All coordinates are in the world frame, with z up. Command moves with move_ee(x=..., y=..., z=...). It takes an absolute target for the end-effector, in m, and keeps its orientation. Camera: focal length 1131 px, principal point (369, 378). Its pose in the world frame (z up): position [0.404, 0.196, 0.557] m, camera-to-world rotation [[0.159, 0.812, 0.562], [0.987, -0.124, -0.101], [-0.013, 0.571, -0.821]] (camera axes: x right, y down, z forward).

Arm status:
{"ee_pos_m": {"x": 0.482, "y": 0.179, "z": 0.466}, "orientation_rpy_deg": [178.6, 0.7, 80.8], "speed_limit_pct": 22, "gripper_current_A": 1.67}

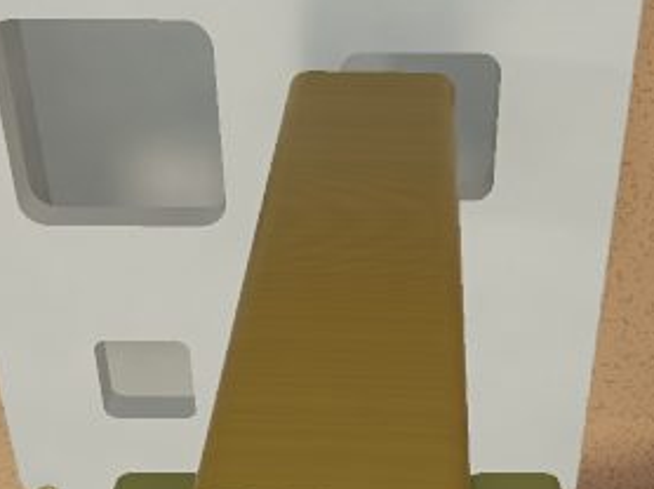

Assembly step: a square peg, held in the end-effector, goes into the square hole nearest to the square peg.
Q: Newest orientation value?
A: [178.6, 0.7, 80.8]

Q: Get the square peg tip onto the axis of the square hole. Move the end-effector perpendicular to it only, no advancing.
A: move_ee(x=0.484, y=0.187, z=0.466)
